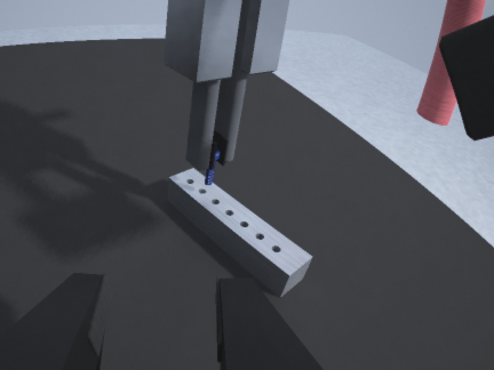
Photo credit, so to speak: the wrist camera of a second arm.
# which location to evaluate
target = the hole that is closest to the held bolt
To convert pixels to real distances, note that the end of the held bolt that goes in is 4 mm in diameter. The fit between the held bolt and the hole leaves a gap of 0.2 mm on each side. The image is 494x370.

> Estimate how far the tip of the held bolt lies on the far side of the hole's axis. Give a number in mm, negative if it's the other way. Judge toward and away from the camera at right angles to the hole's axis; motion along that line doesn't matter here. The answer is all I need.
-2
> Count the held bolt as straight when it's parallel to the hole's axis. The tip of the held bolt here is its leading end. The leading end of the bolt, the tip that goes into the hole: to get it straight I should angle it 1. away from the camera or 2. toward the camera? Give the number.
2
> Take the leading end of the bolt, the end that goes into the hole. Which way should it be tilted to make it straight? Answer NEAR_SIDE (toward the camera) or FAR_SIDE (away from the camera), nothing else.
NEAR_SIDE
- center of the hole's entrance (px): (202, 191)
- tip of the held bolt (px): (208, 183)
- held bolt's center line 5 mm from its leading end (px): (209, 176)
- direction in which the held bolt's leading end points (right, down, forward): [-0.11, 0.75, 0.65]
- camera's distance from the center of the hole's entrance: 19.3 cm
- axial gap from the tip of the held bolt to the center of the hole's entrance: 7 mm
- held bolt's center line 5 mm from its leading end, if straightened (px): (209, 175)
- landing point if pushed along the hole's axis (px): (206, 194)
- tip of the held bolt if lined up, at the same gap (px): (203, 180)
